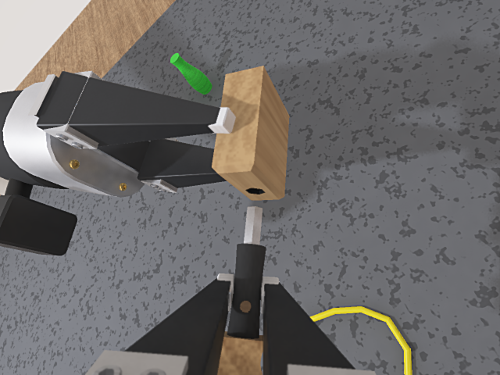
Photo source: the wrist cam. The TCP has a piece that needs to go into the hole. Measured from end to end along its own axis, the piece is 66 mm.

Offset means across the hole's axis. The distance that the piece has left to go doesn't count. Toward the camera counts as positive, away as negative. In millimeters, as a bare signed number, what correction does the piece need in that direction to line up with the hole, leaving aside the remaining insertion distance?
5.2

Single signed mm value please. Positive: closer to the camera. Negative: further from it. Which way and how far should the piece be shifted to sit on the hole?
5.2
